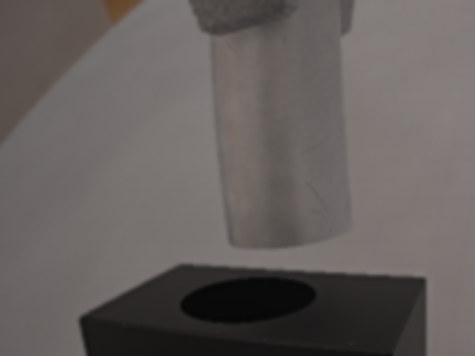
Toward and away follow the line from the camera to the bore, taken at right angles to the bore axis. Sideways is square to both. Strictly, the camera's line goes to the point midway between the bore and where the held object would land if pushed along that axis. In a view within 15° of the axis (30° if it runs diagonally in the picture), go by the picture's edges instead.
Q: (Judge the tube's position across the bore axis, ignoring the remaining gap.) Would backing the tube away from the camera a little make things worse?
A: Yes
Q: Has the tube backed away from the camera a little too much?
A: Yes
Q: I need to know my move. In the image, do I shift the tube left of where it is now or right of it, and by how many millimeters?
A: Left of it, 9.3 mm
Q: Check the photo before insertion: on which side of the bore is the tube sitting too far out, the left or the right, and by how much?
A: The right, 9.3 mm
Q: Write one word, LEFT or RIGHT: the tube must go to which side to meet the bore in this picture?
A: LEFT
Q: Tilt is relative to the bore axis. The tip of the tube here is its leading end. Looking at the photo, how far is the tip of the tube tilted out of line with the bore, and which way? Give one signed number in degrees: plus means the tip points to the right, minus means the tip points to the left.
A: 5°
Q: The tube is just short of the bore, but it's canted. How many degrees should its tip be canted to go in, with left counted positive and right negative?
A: +5°
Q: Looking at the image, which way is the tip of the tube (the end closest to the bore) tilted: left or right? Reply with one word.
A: right
